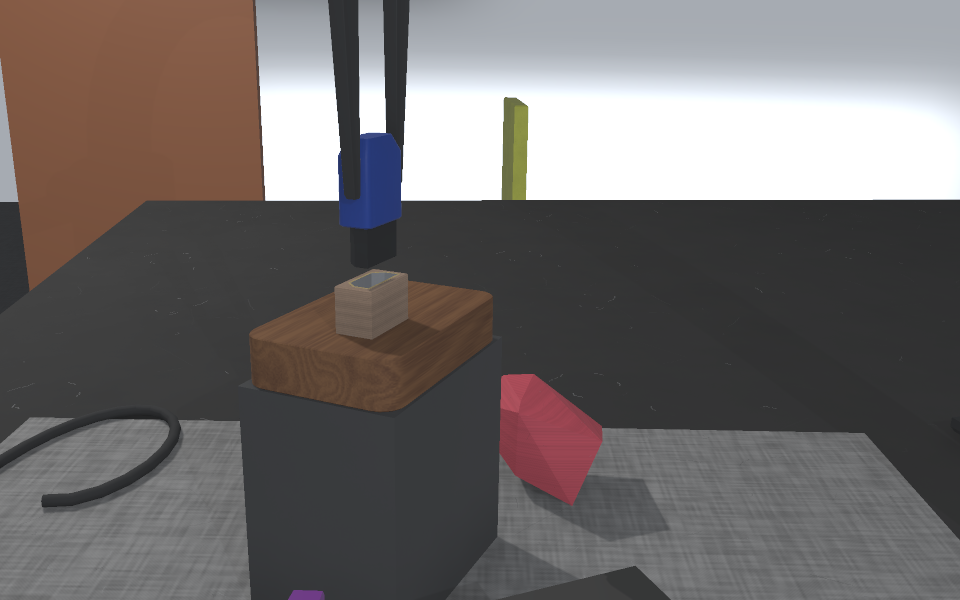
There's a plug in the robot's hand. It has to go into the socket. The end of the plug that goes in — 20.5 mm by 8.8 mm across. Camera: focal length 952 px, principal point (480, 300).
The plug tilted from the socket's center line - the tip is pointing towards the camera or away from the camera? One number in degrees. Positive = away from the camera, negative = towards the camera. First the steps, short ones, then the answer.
If it were straight, the plug would be seen about 75° from end-on
It's seen about 76° from end-on
Its rear end leans 76 - 75 = 1° away from the camera, so its tip points towards the camera
Final answer: -1
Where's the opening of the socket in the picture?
(372, 279)
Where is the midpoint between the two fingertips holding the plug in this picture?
(374, 192)
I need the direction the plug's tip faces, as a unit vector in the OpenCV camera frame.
[-0.01, 0.96, 0.29]
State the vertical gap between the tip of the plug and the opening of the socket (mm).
6.9 mm
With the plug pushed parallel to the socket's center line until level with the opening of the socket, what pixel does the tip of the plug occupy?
(372, 279)
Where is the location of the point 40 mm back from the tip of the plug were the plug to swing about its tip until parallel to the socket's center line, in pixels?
(370, 148)
